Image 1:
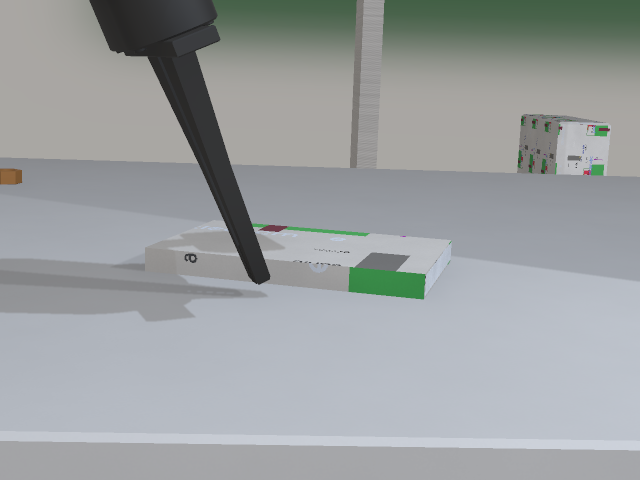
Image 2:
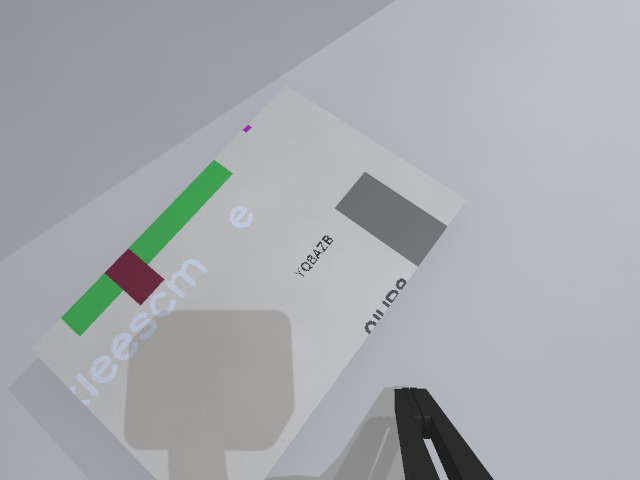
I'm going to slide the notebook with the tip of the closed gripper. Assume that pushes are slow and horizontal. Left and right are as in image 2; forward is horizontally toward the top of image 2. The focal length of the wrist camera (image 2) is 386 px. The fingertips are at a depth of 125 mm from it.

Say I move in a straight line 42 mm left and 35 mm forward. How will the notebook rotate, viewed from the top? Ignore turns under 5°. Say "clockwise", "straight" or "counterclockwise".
straight

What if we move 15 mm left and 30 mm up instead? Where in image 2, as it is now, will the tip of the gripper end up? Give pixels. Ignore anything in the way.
(369, 404)

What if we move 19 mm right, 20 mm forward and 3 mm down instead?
(458, 334)
